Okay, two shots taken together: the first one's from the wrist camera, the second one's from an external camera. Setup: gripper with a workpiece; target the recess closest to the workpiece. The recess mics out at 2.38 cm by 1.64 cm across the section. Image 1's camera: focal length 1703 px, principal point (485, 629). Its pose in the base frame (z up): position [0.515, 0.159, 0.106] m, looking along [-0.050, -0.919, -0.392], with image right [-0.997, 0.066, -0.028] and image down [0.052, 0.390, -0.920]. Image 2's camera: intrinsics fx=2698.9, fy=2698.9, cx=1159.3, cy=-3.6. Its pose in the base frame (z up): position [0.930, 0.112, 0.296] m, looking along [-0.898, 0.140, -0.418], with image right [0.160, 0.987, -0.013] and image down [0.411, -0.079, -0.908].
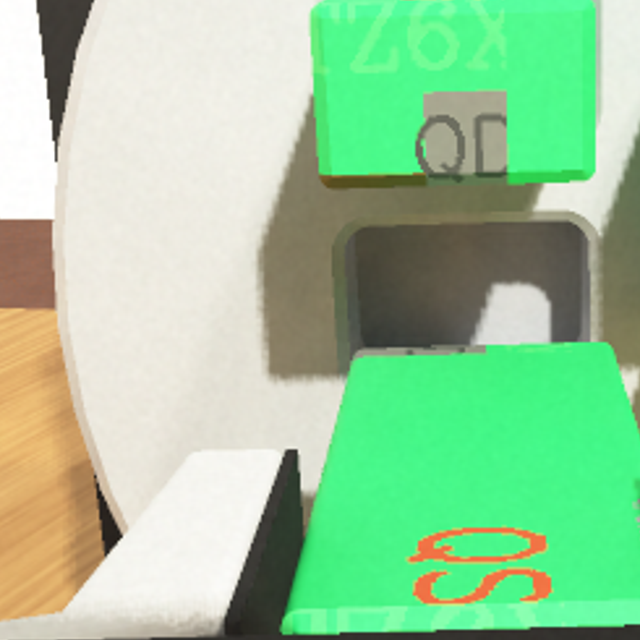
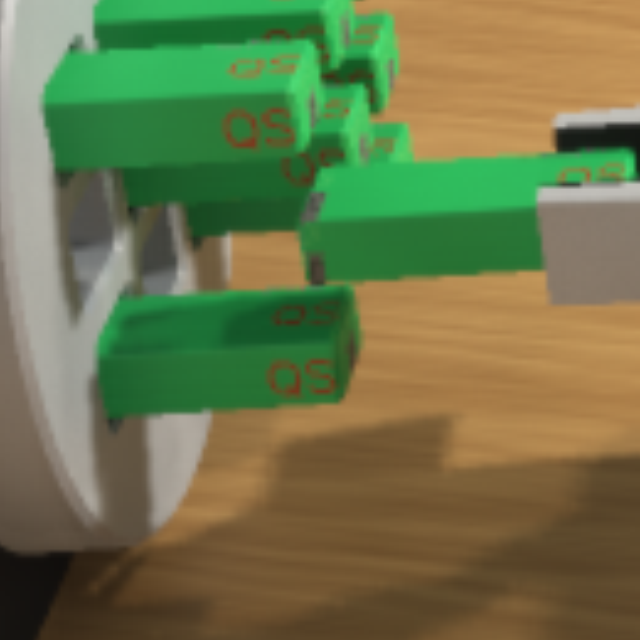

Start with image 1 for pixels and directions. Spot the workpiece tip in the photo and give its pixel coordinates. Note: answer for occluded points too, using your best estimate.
(484, 422)
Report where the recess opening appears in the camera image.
(468, 310)
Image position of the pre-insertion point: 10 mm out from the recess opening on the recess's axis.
(467, 334)
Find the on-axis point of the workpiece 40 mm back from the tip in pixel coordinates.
(489, 617)
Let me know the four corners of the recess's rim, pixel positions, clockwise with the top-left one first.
(341, 228), (590, 221), (590, 389), (351, 396)
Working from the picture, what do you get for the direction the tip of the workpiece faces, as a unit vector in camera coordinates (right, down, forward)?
[-0.01, -0.39, 0.92]
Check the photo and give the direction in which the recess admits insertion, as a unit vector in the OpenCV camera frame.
[0.00, -0.39, 0.92]
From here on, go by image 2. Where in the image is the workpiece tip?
(310, 225)
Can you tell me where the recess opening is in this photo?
(96, 236)
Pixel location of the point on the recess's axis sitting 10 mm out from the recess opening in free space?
(157, 233)
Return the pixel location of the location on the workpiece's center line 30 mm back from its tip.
(488, 214)
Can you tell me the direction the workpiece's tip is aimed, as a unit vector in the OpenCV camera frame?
[-0.99, 0.06, -0.09]
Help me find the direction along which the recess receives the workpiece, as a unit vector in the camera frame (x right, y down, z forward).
[-1.00, 0.05, -0.08]
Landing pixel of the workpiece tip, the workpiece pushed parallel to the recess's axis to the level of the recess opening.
(100, 237)
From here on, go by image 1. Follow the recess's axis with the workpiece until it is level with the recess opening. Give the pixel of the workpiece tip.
(483, 321)
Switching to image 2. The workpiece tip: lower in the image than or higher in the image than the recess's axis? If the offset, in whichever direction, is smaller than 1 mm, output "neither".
neither
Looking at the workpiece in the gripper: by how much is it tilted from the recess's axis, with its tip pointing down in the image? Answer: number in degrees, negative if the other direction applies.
0
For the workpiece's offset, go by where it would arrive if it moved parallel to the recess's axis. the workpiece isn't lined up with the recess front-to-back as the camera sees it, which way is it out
back, away from the camera
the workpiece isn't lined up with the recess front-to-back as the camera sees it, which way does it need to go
forward, toward the camera
